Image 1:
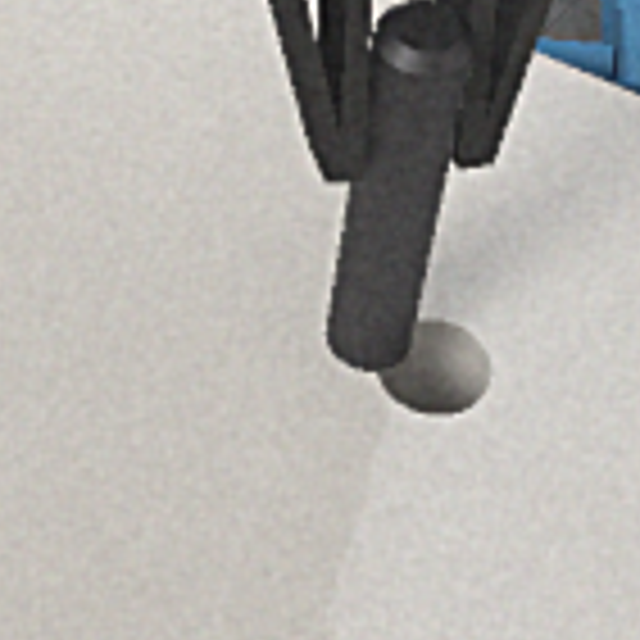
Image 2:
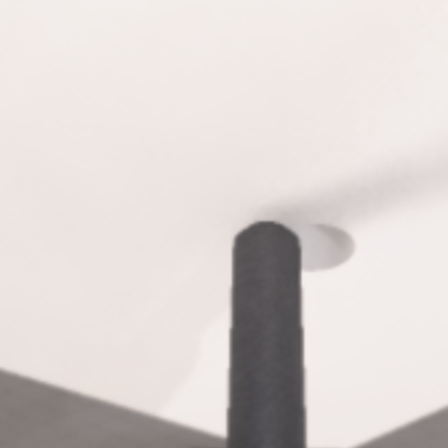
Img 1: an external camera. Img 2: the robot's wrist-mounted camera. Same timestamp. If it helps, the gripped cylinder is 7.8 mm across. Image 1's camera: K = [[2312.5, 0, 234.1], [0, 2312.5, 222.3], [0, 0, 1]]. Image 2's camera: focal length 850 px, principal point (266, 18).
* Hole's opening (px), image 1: (433, 366)
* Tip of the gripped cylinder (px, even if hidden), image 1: (367, 343)
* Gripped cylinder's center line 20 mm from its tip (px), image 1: (393, 206)
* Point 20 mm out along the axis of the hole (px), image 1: (465, 231)
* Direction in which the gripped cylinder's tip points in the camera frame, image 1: [-0.06, 0.61, 0.79]
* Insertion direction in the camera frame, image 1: [-0.06, 0.61, 0.79]
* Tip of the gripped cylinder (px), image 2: (266, 234)
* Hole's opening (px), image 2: (311, 248)
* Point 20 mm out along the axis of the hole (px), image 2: (319, 422)
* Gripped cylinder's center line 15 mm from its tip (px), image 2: (266, 360)
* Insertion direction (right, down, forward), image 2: [0.00, -0.68, 0.73]
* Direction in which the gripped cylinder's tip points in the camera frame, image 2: [0.00, -0.68, 0.73]
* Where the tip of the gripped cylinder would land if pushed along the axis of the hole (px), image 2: (266, 232)
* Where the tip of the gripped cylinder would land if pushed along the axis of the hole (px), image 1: (367, 344)
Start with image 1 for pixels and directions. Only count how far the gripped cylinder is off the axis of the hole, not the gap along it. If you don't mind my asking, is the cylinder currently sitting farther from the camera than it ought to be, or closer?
farther
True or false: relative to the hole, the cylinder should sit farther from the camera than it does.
False
